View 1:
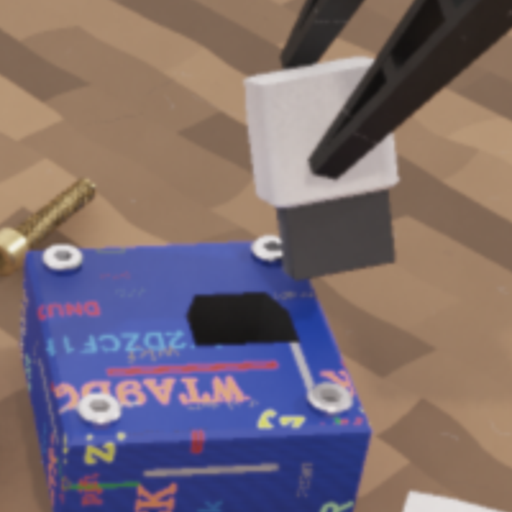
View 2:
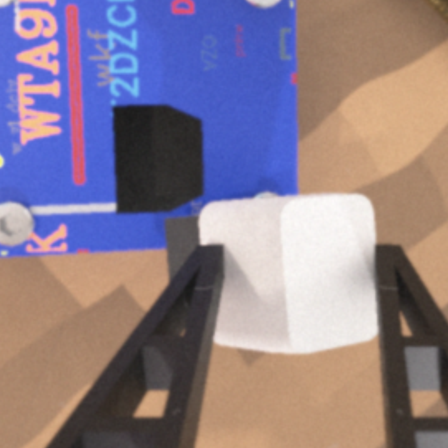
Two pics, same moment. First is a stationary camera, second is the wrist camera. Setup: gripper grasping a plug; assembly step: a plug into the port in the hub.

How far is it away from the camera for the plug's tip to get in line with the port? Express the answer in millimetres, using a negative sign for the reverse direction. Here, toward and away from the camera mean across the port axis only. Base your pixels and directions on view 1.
-11.3

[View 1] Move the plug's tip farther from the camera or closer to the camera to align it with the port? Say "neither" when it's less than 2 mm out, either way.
Closer

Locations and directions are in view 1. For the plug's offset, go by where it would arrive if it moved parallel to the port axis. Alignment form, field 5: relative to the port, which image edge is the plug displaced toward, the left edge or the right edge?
Right edge

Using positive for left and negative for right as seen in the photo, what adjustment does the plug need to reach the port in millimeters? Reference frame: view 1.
+13.6 mm

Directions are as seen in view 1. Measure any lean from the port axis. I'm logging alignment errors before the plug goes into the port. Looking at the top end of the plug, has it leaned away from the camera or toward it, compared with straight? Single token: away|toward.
away
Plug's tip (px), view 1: [335, 265]
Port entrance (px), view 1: [238, 318]
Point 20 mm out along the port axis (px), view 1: [255, 215]
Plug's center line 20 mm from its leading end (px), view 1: [320, 143]
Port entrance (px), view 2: [159, 158]
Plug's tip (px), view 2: [204, 267]
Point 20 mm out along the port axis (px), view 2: [165, 174]
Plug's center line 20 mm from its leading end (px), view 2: [279, 269]
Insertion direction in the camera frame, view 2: [-0.21, -0.13, 0.97]
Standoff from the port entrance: 5.2 mm
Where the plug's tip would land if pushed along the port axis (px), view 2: [201, 260]
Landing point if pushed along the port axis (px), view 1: [329, 291]

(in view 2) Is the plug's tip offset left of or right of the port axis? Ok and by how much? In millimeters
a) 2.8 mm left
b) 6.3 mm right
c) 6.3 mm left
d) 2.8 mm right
b
